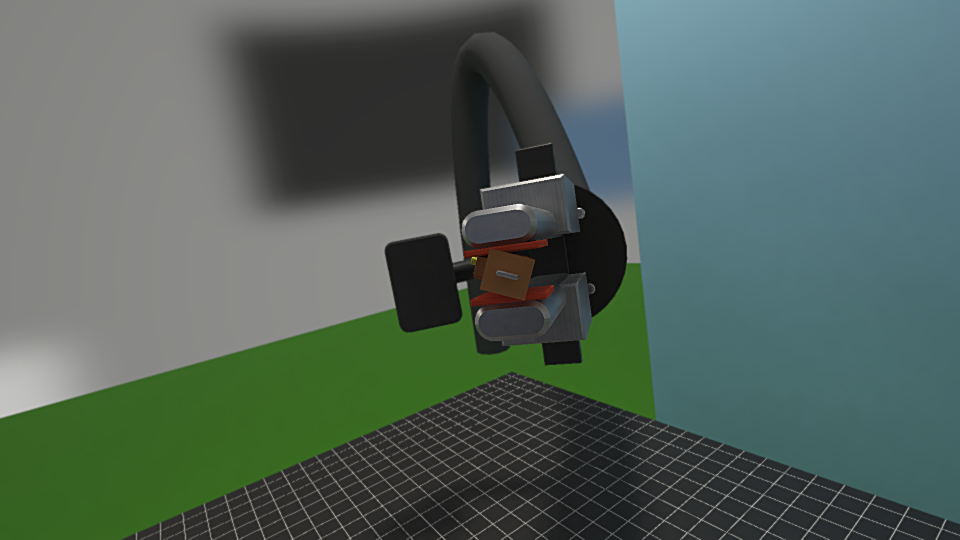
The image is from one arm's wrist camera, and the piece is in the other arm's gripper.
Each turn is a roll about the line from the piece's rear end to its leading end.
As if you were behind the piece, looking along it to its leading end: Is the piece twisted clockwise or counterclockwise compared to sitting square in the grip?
Counterclockwise
